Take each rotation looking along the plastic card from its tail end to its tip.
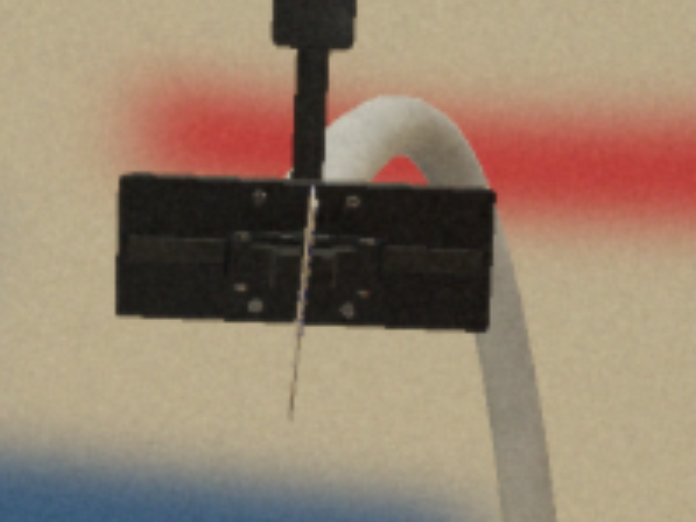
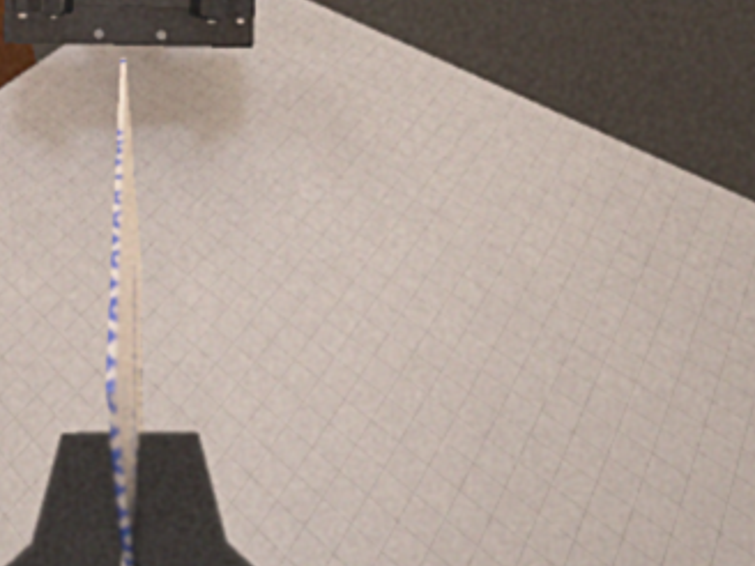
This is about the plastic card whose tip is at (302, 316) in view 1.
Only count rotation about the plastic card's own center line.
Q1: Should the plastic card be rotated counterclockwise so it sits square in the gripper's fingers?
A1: No
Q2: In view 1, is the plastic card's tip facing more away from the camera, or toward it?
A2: Toward
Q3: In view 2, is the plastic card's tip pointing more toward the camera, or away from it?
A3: Away
